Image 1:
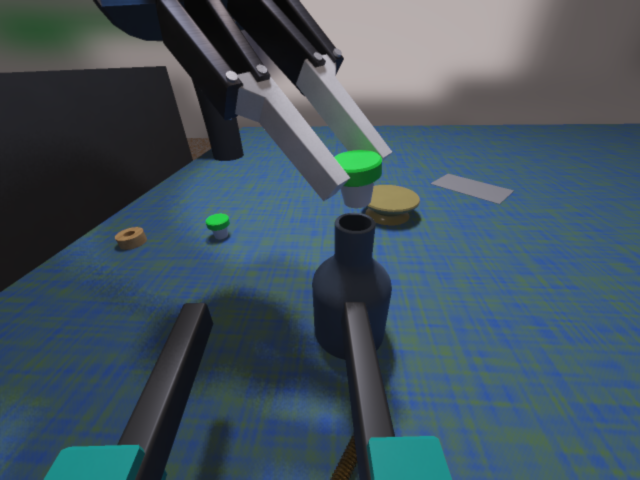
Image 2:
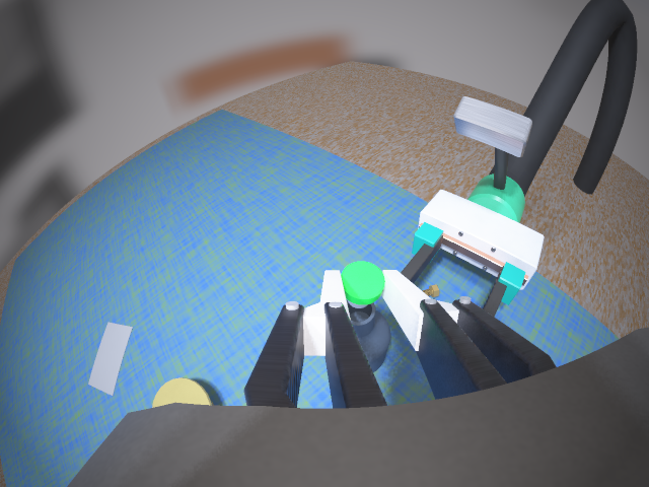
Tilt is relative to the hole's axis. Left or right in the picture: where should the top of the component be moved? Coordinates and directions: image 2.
Left

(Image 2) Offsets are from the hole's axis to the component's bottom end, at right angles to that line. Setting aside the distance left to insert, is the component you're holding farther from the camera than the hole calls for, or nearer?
Farther
